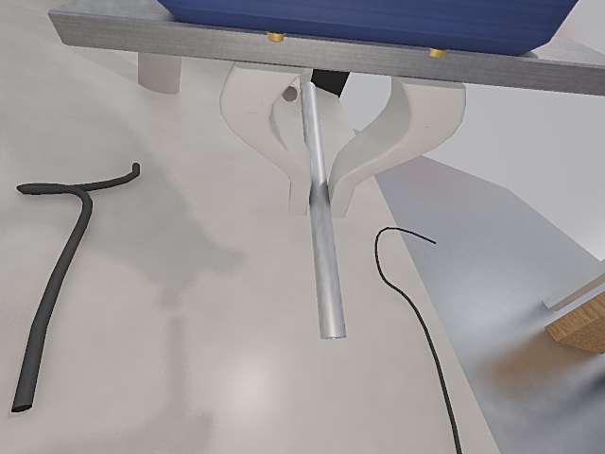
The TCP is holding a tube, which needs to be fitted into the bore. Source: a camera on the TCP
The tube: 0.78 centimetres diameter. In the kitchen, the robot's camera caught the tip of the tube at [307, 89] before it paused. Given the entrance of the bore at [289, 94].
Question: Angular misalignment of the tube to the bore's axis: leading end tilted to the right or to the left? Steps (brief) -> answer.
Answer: Leading end at [307, 89]
50 mm back along its center line: [316, 169]
If it were straight, that would be at [312, 156]
The difference has a component of 4.3 px to the right
At about 2.53 px/mm, that's 4.3 / 2.53 = 1.7 mm
Its rear end leans asin(1.7 / 50) = 2° that way, so its leading end points to the left
So: left
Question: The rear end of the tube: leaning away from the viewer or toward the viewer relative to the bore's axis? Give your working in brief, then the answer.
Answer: Leading end at [307, 89]
50 mm back along its center line: [316, 169]
If it were straight, that would be at [312, 156]
The difference has a component of 14.0 px away from the viewer
At about 1.93 px/mm, that's 14.0 / 1.93 = 7.3 mm
Its rear end leans asin(7.3 / 50) = 8° that way, so its leading end points toward the viewer
So: away
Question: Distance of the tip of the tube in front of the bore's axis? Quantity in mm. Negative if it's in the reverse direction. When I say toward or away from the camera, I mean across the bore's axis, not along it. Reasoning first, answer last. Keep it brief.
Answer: Leading end at [307, 89], bore at [289, 94]
Gap along the axis ≈ 4.3 mm
Pushed straight in, it lands at [307, 84]
Its miss has a component of 8.8 px toward the viewer
Scale that way ≈ 1.95 px/mm
Offset = 8.8 / 1.95 = 4.5 mm
So: 4.5
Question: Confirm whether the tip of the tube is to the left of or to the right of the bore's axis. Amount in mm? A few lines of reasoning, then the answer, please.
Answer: Leading end at [307, 89], bore at [289, 94]
Gap along the axis ≈ 4.3 mm
Pushed straight in, it lands at [307, 84]
Its miss has a component of 18.0 px to the right
Scale that way ≈ 1.95 px/mm
Offset = 18.0 / 1.95 = 9.2 mm
So: 9.2 mm right
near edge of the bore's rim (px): [289, 86]
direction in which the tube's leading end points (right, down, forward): [-0.05, -0.89, 0.45]
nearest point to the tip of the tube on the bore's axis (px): [289, 98]
